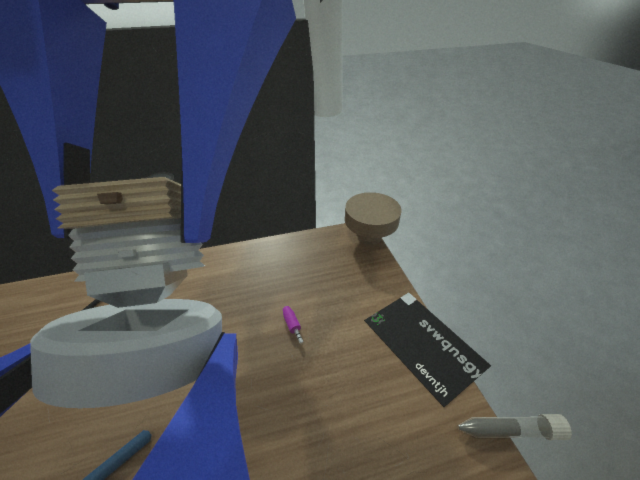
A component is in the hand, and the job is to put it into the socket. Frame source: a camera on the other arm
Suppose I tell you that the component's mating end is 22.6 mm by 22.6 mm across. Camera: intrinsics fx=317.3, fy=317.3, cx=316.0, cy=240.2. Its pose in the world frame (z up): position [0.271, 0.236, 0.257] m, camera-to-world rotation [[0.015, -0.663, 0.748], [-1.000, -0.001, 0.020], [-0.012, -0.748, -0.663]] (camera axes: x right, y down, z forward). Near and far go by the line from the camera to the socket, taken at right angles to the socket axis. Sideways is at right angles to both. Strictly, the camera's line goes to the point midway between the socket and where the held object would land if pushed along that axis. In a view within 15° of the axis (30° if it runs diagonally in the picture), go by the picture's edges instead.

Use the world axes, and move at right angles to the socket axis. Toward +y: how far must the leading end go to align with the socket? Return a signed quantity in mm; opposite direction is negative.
0.4
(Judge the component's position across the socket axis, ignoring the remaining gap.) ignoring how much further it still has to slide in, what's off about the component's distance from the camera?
it's too far
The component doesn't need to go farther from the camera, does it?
No, it doesn't.
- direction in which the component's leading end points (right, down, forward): [0.10, 0.99, 0.04]
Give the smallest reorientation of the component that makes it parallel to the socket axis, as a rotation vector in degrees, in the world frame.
[5, 0, -4]
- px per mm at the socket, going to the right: 3.5
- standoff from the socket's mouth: 5.1 mm
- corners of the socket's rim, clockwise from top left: (77, 330), (125, 309), (189, 309), (156, 330)
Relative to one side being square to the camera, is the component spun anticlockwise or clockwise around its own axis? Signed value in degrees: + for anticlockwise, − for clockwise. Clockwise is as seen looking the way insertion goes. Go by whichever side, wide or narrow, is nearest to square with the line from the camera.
-23.6
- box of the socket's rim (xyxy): [77, 309, 189, 330]
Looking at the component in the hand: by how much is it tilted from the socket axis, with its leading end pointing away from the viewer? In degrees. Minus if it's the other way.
-3.2
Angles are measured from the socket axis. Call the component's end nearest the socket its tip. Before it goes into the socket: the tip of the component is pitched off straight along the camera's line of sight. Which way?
Toward the lens
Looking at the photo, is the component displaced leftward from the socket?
No
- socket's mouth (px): (139, 319)
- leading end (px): (145, 301)
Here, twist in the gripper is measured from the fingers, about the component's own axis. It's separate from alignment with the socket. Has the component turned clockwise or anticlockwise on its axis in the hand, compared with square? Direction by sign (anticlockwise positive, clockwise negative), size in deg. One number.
10.9
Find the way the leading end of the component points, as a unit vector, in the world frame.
[-0.62, -0.10, -0.77]
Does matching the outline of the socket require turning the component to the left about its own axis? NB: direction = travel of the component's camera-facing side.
yes
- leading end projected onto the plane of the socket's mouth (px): (145, 316)
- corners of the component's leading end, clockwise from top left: (118, 307), (135, 299), (169, 295), (156, 303)
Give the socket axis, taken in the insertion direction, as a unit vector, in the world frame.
[-0.63, 0.00, -0.78]
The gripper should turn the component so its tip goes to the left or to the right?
So the tip goes to the left.
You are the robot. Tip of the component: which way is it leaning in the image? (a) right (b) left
a
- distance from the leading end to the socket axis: 3.2 mm
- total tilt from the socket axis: 6.0°
